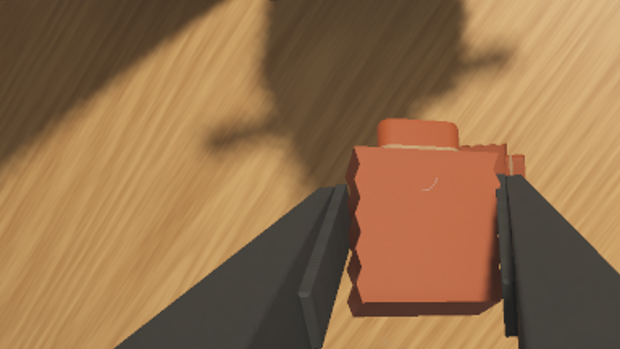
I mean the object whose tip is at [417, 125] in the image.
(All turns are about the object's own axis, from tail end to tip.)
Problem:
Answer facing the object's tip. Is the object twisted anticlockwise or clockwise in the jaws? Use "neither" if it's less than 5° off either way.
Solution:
anticlockwise
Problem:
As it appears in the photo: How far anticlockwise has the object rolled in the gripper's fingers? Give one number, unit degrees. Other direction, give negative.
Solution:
-17
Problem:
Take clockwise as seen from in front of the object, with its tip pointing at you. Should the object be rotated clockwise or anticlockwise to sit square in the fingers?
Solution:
clockwise
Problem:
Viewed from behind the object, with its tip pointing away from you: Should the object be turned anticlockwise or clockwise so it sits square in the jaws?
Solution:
anticlockwise
